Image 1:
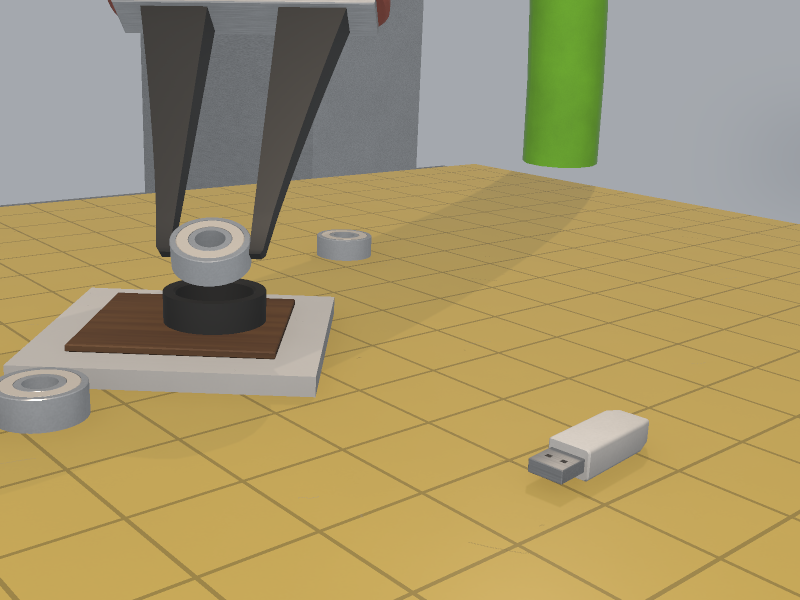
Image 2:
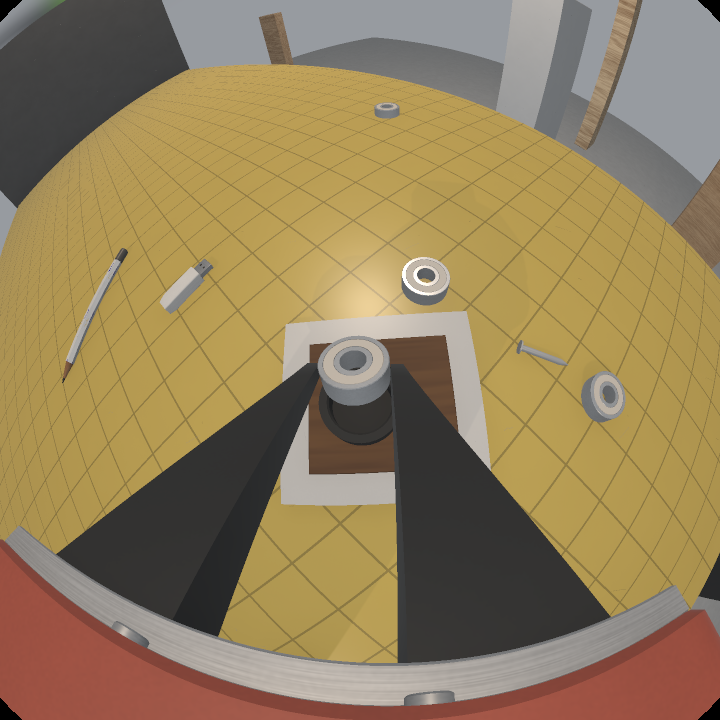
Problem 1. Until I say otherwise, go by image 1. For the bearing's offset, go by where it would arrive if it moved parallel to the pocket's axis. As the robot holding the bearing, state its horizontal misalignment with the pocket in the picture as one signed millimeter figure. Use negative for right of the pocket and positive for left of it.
+1 mm
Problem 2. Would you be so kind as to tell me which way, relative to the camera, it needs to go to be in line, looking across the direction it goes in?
Away from the camera
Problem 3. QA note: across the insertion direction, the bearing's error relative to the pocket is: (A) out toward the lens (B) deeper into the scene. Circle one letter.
A
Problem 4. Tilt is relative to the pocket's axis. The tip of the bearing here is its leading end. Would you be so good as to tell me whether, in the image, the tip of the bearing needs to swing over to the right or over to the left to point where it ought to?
It needs to swing 2.3° over to the left.
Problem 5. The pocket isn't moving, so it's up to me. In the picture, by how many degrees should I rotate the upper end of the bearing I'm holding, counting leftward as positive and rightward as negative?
-2.3°
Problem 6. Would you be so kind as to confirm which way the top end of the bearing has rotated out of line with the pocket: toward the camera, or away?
Toward
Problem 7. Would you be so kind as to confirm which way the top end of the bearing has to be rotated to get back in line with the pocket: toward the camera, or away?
Away
